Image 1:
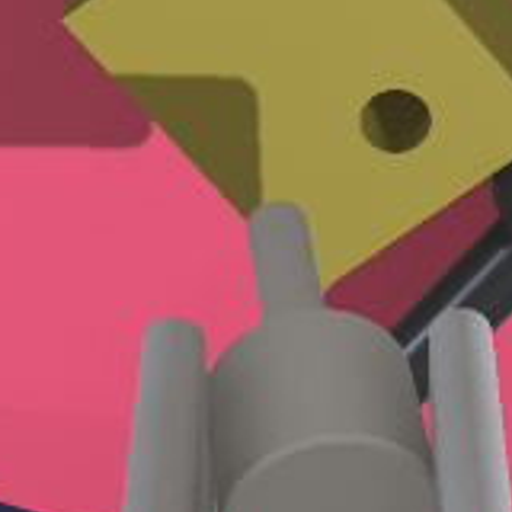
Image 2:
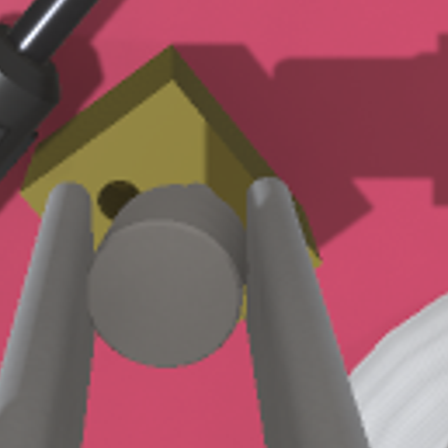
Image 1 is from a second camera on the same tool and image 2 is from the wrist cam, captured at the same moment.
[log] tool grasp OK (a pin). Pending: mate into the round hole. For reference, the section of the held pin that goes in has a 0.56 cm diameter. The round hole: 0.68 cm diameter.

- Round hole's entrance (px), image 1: [395, 121]
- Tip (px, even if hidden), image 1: [276, 221]
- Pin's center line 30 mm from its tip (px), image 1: [318, 445]
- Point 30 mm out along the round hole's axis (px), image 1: [406, 298]
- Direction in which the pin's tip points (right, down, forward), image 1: [-0.13, -0.43, 0.90]
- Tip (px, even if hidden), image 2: [196, 200]
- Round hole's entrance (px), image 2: [120, 201]
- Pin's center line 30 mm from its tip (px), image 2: [171, 269]
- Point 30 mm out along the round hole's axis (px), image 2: [111, 284]
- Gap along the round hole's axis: 11 mm
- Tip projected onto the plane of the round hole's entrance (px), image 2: [194, 175]
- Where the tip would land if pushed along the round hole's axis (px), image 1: [278, 161]
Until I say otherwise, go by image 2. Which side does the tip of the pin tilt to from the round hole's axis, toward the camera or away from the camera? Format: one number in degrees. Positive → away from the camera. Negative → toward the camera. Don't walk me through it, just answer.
5
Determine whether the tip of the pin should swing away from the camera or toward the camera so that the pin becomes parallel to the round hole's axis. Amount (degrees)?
Toward, 5°
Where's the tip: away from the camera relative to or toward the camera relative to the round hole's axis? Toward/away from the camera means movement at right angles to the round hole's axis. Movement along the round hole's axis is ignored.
Toward
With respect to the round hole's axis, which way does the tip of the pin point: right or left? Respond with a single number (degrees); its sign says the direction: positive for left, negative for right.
-7
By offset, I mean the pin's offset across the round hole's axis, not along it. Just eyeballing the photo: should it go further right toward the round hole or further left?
It should go further left.
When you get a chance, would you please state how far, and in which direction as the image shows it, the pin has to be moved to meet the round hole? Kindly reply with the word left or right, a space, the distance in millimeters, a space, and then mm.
left 11 mm
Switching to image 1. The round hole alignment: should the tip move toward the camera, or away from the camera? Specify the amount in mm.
Toward, 4 mm
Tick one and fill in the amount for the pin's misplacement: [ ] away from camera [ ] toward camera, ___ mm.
Away from camera, 4 mm
